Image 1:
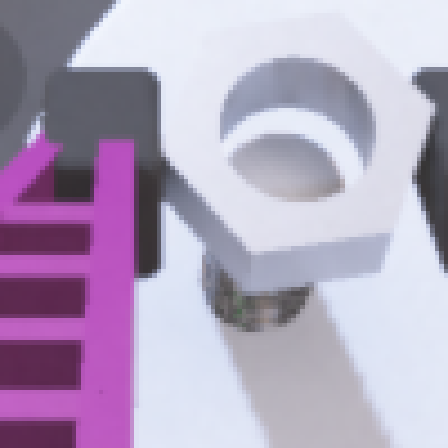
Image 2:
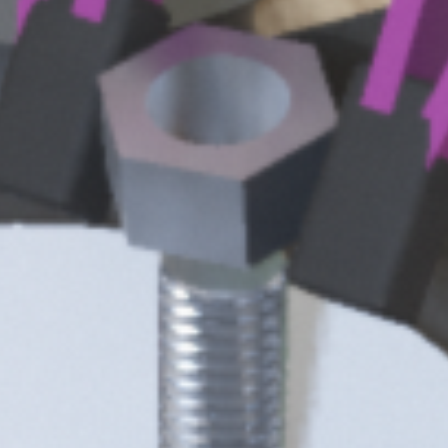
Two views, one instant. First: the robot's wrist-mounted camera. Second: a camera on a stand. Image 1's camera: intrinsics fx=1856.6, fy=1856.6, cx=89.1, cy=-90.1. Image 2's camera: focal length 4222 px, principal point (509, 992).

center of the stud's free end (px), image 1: (281, 194)
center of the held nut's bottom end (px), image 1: (289, 176)
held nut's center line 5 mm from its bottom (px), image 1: (294, 148)
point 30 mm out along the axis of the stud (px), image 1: (321, 72)
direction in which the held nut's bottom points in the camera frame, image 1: [0.03, 0.50, 0.87]
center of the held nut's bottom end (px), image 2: (223, 192)
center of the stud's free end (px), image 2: (223, 258)
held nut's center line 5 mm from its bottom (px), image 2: (220, 138)
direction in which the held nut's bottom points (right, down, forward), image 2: [0.00, 0.64, 0.77]
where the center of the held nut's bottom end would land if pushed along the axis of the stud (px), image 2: (223, 258)
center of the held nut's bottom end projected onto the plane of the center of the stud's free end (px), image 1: (282, 195)
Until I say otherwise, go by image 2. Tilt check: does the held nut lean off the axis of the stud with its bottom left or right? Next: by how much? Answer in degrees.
right, 3.2°
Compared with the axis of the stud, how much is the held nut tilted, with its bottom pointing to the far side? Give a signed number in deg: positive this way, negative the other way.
7.2
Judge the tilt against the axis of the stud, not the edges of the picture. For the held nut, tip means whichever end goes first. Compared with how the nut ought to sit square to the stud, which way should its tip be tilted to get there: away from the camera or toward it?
Toward it
